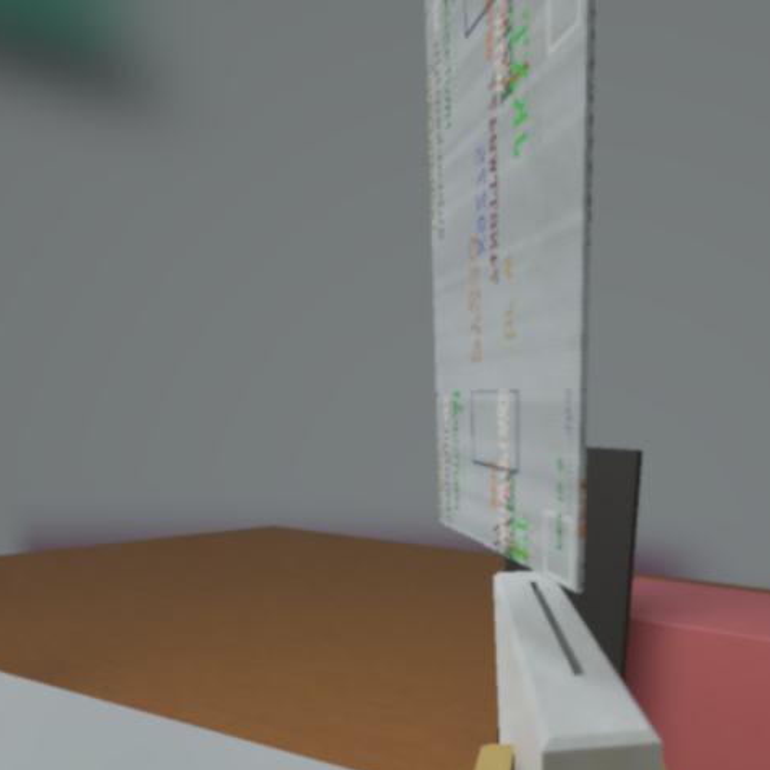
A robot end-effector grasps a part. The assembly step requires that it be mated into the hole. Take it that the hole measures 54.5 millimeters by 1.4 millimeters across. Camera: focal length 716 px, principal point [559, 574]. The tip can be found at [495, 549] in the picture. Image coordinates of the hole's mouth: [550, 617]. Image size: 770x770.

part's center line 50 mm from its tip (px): [492, 178]
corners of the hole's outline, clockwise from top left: [529, 582], [536, 582], [584, 672], [573, 673]
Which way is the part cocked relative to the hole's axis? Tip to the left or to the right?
left
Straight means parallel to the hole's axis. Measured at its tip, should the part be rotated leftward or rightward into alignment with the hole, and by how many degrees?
Rightward, 2°
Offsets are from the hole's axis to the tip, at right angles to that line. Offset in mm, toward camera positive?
7.5 mm
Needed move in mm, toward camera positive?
-7.5 mm
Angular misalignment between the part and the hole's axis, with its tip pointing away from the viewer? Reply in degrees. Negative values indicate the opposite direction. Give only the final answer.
1
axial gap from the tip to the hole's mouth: 12.9 mm
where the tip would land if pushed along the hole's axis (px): [498, 632]
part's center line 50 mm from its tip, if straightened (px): [482, 180]
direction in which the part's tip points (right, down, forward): [-0.01, 0.97, 0.23]
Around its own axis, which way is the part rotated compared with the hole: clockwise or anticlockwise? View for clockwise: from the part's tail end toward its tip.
anticlockwise
